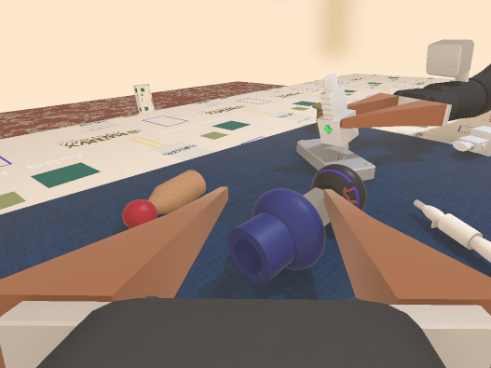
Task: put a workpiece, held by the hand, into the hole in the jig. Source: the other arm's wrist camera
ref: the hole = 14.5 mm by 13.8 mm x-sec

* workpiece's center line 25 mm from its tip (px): (337, 124)
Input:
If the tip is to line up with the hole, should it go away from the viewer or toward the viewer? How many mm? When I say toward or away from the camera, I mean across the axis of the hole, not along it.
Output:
Unclear from this view: probably between 12.0 mm toward and 0.0 mm. A closer look or another angle would help.
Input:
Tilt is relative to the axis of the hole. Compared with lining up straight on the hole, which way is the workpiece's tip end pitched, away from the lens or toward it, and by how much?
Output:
Away from the lens, 9°
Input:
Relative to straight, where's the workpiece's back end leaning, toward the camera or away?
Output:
It's leaning toward the camera.
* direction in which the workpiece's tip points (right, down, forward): [0.24, 0.83, 0.51]
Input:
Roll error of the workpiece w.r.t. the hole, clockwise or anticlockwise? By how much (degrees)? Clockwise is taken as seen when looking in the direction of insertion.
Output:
Can't tell exactly from this view: somewhere between 18 degrees anticlockwise and 50 degrees anticlockwise. I'd look again from closer, or from another side.
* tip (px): (341, 148)
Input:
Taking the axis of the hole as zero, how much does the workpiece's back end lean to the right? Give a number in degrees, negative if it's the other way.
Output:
-12
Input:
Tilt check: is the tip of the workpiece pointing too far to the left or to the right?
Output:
right
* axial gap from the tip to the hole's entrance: 5.5 mm
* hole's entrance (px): (341, 157)
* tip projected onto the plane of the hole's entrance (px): (341, 154)
